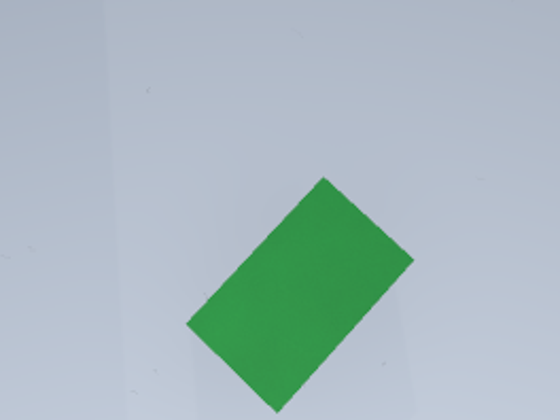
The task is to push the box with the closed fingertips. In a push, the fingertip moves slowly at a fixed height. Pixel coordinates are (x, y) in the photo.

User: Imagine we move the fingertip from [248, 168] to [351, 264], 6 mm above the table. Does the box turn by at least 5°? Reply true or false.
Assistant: true
